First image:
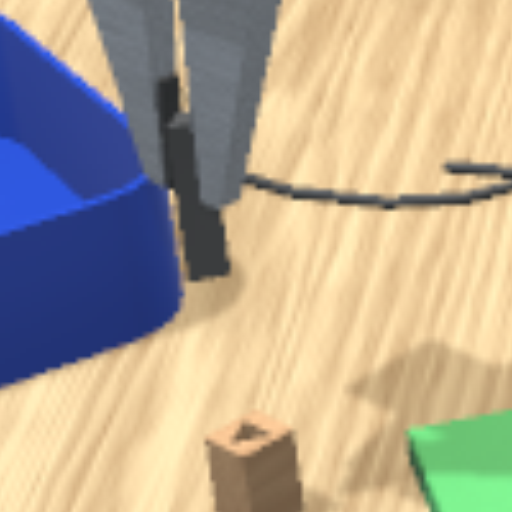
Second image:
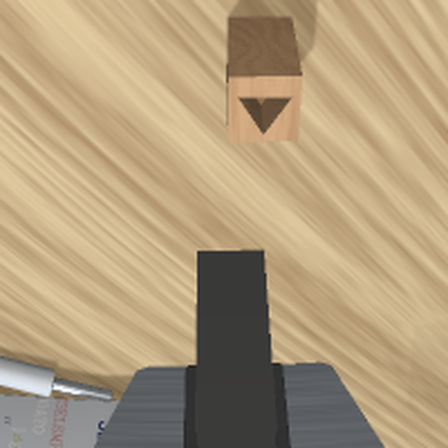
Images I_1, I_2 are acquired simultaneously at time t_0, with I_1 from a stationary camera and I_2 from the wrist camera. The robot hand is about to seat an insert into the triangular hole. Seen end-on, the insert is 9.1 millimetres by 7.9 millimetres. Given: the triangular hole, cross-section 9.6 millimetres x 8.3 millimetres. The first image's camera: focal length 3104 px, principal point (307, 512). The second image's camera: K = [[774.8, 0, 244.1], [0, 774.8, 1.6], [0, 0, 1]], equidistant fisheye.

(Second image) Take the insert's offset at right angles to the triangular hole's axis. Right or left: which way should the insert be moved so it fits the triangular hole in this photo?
right
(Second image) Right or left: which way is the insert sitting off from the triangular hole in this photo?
left
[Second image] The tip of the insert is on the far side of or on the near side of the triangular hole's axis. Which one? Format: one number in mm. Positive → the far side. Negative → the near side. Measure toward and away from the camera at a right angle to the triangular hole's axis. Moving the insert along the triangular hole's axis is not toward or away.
-0.4
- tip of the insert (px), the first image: (207, 274)
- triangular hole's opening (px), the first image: (249, 433)
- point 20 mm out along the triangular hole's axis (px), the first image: (237, 351)
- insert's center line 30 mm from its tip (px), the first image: (188, 143)
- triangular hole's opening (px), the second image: (264, 110)
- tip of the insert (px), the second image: (231, 260)
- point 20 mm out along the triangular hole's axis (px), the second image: (271, 185)
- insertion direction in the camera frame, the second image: [-0.03, -0.47, 0.88]
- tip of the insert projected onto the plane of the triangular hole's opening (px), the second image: (227, 110)
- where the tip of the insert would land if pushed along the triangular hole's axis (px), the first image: (229, 422)
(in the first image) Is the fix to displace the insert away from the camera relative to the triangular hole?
No
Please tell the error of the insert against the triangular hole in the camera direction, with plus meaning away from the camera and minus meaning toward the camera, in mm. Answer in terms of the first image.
+5.3 mm
